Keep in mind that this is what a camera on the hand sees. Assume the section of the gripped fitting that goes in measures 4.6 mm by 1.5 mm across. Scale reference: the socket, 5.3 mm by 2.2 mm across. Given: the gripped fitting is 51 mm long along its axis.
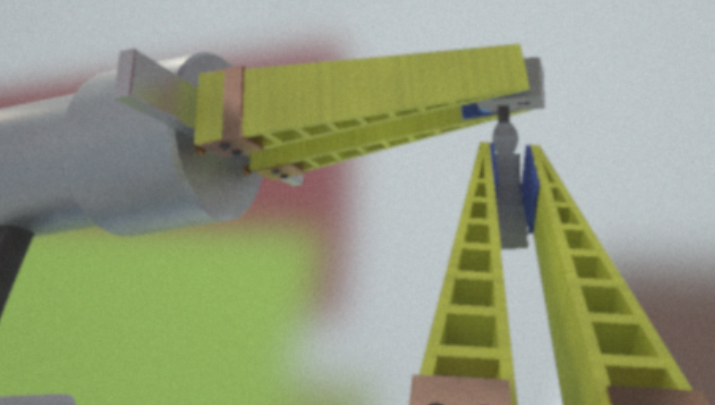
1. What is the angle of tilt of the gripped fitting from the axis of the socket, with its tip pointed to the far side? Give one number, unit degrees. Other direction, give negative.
-2

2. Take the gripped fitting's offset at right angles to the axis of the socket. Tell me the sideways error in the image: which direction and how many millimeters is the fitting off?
Left, 7.8 mm

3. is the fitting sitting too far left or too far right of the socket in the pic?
too far left

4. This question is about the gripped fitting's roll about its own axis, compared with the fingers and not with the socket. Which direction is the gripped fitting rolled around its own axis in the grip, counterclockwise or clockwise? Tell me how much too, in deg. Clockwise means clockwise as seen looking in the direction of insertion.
Hard to tell from this view: somewhere between 9° clockwise and 50° counterclockwise. I'd look again from closer, or from another side.

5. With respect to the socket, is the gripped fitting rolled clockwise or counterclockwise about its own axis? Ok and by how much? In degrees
Unclear from this view: probably between 46° clockwise and 13° counterclockwise. I'd look again from closer, or from another side.

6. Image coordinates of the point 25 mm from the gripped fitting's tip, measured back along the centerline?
[506, 172]

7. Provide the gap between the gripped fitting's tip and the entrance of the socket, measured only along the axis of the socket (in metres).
0.0029

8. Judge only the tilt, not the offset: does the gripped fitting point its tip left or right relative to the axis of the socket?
left

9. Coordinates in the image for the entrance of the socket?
[524, 103]

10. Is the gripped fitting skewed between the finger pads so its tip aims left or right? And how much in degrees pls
4° left

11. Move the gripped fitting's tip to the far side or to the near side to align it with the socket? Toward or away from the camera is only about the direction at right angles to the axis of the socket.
far side

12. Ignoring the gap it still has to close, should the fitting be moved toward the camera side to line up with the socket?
No

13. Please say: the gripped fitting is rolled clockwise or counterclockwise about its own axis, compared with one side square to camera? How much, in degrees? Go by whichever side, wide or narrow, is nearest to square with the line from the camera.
Unclear from this view: probably between 27° clockwise and 32° counterclockwise. I'd look again from closer, or from another side.

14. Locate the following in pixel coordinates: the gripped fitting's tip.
[503, 105]

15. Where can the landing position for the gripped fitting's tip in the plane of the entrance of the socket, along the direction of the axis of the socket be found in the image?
[503, 98]
